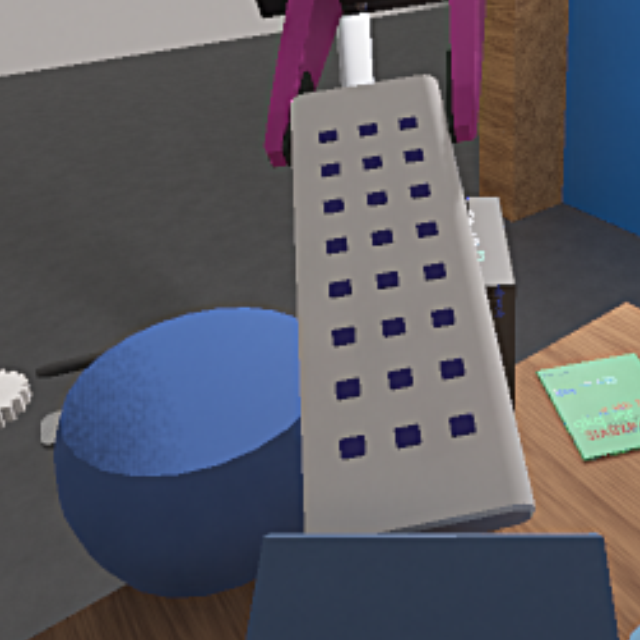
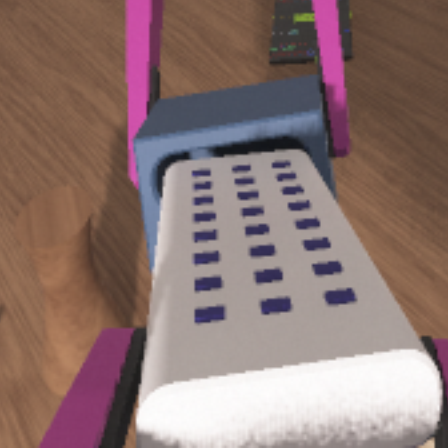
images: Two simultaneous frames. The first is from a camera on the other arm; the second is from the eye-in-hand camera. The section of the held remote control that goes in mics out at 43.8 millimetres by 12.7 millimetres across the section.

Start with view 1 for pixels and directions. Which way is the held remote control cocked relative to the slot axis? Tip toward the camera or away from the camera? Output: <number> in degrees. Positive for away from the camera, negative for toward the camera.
5

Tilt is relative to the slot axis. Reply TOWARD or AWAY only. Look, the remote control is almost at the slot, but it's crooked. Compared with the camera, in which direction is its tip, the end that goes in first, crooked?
AWAY

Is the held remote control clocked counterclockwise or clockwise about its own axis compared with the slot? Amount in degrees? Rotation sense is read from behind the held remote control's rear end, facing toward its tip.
clockwise, 6 degrees

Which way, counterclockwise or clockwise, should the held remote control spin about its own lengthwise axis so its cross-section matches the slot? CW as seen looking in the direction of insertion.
counterclockwise

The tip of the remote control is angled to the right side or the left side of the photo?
It is angled to the right side.

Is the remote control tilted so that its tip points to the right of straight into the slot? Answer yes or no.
yes

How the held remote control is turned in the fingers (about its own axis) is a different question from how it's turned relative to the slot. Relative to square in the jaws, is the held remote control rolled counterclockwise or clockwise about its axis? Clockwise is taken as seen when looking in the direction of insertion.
counterclockwise
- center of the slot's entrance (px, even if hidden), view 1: (436, 559)
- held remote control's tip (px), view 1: (423, 537)
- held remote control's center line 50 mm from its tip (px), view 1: (392, 305)
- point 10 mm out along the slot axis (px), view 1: (437, 503)
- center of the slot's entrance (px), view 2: (231, 173)
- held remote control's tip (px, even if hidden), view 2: (238, 177)
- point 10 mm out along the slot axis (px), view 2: (228, 187)
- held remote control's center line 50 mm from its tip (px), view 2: (252, 238)
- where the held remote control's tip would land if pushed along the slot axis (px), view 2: (240, 172)
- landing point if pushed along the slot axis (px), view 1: (422, 559)
